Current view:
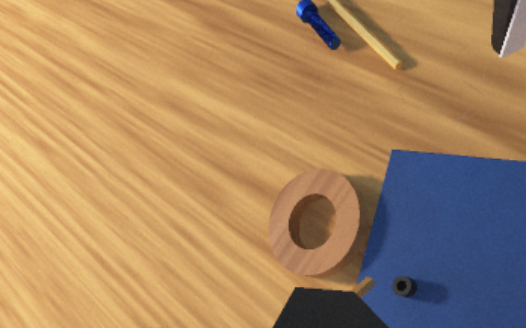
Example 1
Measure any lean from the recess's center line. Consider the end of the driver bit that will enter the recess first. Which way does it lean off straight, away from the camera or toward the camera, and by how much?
Away from the camera, 13°
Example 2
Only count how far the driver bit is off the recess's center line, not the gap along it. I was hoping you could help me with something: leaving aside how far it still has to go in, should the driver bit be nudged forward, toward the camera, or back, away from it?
back
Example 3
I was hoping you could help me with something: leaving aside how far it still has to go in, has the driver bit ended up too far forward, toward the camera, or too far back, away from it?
forward
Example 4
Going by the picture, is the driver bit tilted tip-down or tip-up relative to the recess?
tip-up
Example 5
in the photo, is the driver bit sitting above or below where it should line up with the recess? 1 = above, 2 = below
2
